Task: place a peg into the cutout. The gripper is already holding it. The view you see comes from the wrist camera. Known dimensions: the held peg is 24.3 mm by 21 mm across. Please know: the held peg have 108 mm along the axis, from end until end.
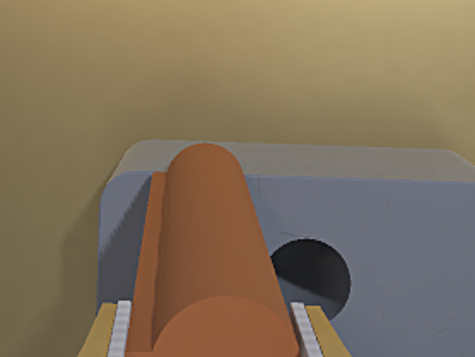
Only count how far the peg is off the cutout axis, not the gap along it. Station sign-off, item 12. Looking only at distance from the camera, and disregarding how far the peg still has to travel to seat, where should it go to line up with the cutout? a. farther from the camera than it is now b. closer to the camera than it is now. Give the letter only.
a

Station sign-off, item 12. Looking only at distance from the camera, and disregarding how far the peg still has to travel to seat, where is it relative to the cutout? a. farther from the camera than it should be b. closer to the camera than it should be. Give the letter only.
b

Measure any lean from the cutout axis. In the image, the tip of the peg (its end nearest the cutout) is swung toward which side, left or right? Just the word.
left

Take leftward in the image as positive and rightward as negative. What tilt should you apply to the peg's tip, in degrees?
-3°

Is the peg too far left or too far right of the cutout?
left
